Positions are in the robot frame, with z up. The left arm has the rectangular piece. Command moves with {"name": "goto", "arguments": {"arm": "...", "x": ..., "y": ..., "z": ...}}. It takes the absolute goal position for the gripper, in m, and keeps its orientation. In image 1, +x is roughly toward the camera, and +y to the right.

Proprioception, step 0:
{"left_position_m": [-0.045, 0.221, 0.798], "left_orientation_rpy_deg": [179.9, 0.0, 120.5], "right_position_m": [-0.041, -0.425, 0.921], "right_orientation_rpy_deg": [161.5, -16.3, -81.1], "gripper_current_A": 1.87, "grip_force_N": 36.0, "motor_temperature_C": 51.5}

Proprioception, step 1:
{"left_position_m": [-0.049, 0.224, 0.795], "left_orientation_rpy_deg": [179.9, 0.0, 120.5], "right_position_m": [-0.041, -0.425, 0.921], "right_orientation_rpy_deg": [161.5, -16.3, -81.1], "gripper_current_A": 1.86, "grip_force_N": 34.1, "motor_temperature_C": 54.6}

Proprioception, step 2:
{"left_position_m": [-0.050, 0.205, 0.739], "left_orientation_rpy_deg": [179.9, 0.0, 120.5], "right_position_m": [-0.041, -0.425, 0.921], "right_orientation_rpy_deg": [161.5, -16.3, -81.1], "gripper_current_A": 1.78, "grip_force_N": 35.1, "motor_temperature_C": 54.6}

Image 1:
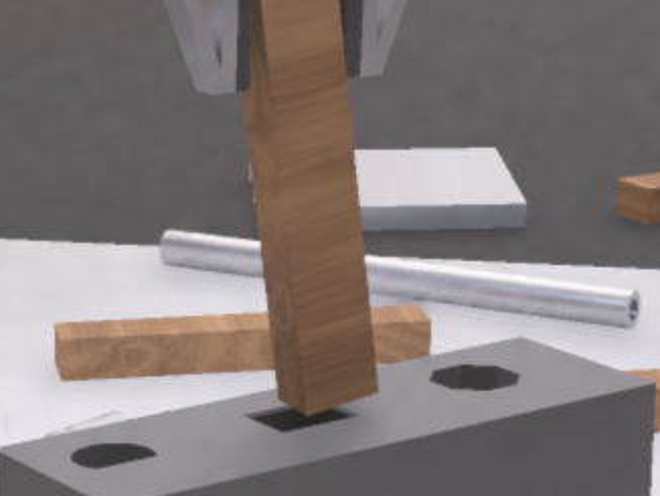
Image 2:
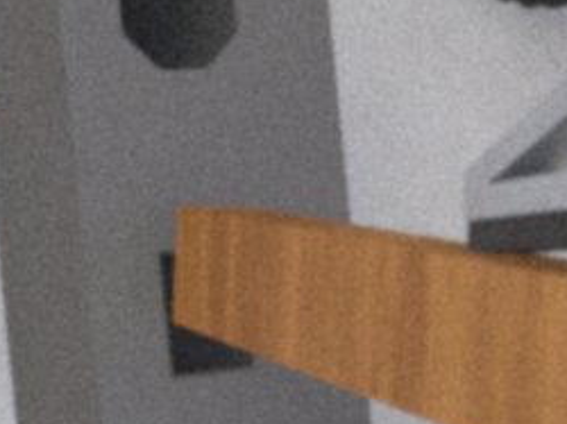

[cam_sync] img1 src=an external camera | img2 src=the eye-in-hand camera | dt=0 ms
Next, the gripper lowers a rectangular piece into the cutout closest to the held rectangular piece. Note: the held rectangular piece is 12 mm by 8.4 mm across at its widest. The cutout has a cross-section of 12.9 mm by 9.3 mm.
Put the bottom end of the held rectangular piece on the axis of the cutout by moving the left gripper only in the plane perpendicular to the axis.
{"name": "goto", "arguments": {"arm": "left", "x": -0.047, "y": 0.201, "z": 0.739}}
